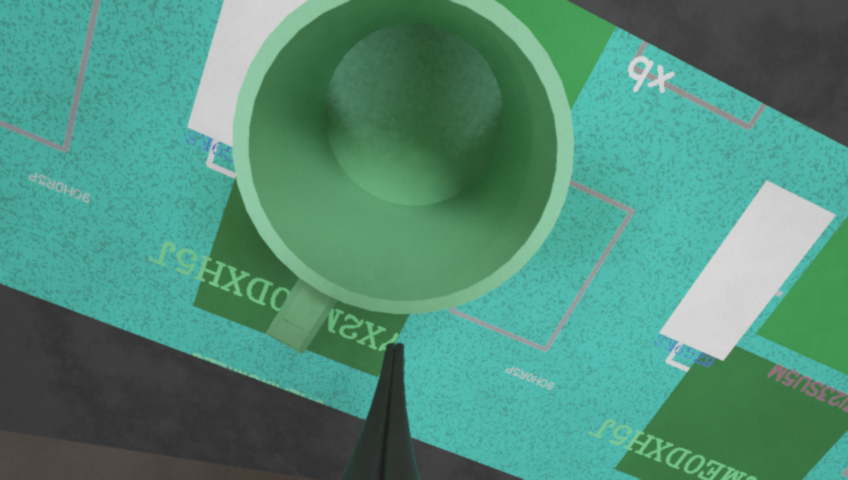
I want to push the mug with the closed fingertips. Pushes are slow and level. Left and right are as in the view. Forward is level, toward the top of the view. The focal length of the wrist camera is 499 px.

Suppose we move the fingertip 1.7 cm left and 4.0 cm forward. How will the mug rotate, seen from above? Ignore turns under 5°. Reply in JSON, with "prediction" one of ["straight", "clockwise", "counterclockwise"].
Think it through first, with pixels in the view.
The push goes from [395, 349] to [332, 224].
In the view, it goes mostly up.
The center of mass is at [400, 148]. Projected to the push's height, it's at [394, 165].
The push's line passes left of the center of mass.
Pushing up, left of the center of mass, turns it clockwise.
Answer: {"prediction": "clockwise"}

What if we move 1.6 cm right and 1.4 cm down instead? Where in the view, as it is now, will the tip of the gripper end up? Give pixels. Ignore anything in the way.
[448, 326]

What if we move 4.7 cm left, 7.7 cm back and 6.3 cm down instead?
[308, 416]

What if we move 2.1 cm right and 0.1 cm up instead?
[466, 350]

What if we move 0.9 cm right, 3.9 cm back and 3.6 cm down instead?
[426, 384]
